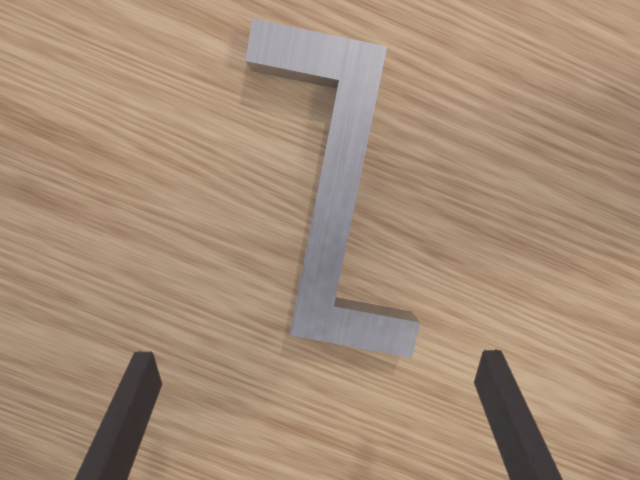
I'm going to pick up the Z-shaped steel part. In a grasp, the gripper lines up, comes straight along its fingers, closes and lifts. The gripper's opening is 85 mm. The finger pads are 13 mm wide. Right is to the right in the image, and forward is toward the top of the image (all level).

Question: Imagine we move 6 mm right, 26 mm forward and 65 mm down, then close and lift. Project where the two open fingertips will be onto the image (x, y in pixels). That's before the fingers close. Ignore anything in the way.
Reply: (228, 238) and (436, 237)

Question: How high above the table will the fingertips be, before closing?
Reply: 7 mm

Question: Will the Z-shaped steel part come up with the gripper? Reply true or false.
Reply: true
